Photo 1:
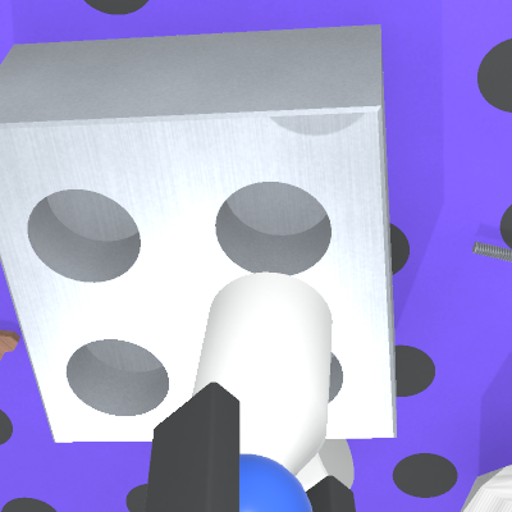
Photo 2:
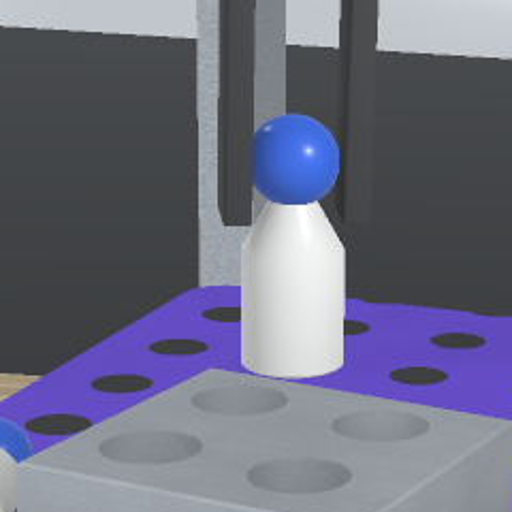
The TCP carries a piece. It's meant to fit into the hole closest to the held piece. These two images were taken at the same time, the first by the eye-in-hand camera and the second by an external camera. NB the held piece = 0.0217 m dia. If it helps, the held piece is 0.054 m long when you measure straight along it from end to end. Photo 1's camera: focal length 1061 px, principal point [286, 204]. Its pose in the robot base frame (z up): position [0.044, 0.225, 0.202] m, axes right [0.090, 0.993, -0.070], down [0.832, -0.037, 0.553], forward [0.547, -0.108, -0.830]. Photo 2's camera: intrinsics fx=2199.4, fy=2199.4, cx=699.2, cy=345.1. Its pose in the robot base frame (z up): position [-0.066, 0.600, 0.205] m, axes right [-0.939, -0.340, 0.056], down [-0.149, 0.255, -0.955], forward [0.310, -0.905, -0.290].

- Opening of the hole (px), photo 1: [273, 230]
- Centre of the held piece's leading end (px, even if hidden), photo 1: [270, 319]
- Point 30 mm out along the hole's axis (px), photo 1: [259, 331]
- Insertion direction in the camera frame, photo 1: [0.07, -0.55, 0.83]
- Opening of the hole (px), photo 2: [299, 475]
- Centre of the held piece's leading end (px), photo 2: [292, 363]
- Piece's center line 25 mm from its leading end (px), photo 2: [292, 251]
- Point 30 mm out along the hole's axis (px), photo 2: [299, 344]
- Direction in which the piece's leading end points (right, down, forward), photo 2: [-0.06, 0.96, 0.29]
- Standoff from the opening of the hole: 26 mm
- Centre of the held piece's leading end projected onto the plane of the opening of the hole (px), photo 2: [292, 476]
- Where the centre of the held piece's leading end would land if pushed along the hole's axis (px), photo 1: [281, 234]
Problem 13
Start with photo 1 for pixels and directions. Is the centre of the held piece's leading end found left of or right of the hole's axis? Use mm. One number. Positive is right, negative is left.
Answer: 2
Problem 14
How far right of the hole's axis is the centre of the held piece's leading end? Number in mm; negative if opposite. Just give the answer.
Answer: 2
